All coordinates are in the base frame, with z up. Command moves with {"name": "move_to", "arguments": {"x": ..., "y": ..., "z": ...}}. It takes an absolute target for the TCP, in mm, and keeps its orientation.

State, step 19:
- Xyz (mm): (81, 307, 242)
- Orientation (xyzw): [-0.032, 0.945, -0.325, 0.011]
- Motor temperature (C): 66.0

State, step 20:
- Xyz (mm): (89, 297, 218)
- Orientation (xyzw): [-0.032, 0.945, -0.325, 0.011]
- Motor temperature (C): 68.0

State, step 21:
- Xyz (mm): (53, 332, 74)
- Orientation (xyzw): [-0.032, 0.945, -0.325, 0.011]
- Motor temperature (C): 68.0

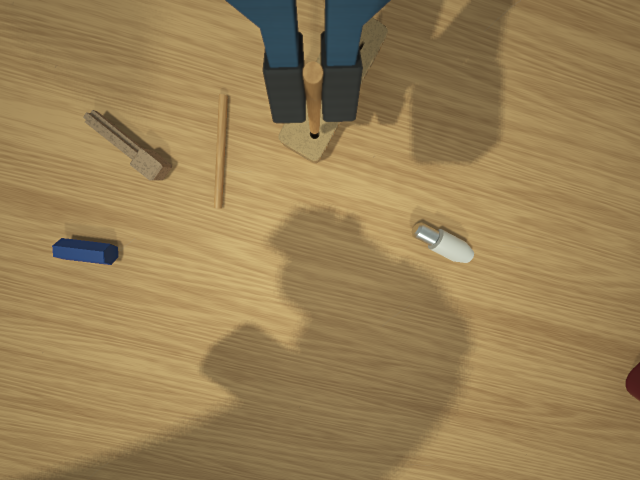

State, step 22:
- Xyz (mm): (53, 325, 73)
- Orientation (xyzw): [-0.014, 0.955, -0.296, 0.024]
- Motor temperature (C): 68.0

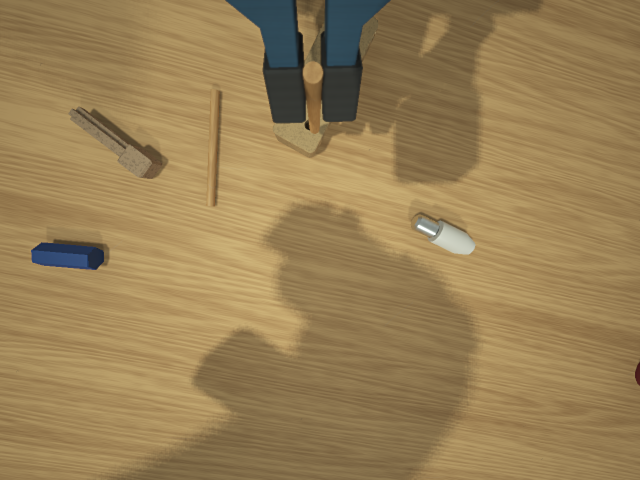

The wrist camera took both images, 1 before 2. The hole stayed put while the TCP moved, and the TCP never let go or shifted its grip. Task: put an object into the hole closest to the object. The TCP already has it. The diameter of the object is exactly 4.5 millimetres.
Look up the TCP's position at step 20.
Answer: (89, 297, 218)

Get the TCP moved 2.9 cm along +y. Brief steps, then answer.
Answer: Now at (53, 325, 73)
Move by (0, 29, 0)
x: 53 + 0 = 53
y: 325 + 29 = 354
z: 73 + 0 = 73
=> {"name": "move_to", "arguments": {"x": 53, "y": 354, "z": 73}}
